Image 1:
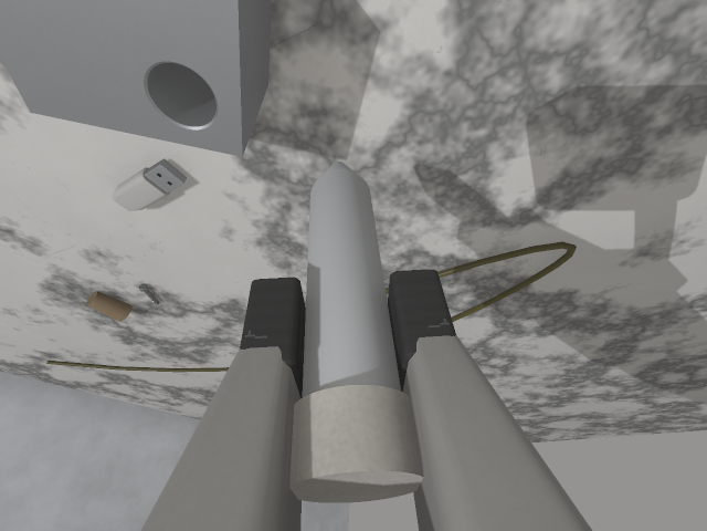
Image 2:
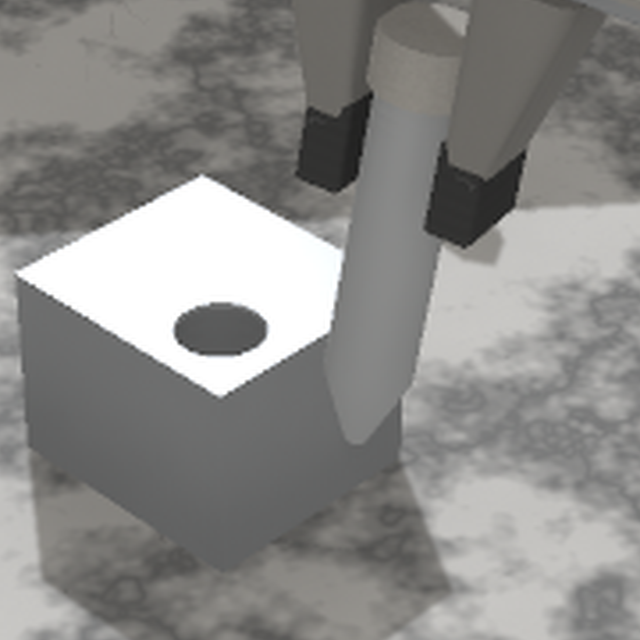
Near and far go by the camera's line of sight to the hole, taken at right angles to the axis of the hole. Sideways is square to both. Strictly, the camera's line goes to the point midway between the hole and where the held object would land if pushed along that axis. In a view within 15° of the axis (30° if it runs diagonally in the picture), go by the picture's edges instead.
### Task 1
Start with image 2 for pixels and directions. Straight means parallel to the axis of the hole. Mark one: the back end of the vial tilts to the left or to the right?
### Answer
right
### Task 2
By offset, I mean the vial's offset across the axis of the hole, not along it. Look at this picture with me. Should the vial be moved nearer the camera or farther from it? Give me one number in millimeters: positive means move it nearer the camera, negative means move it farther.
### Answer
-36 mm
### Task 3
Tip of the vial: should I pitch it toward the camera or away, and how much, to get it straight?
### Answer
Away, 3°
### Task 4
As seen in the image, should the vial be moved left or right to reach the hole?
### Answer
Left
